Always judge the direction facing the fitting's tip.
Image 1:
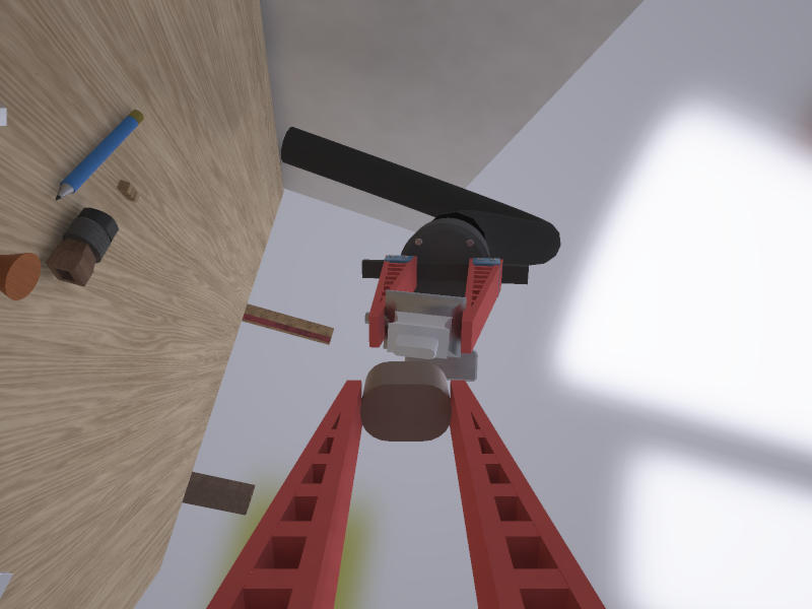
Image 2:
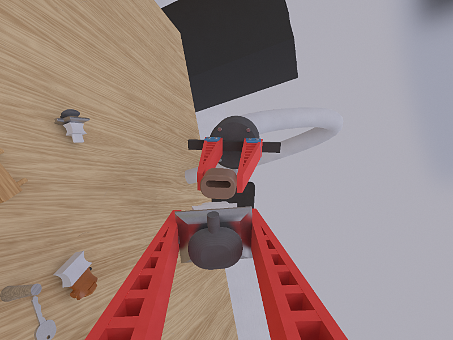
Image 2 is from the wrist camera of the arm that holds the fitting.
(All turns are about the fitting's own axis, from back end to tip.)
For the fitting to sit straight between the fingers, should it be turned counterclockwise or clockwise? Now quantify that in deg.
3 degrees counterclockwise
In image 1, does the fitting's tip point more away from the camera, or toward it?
toward
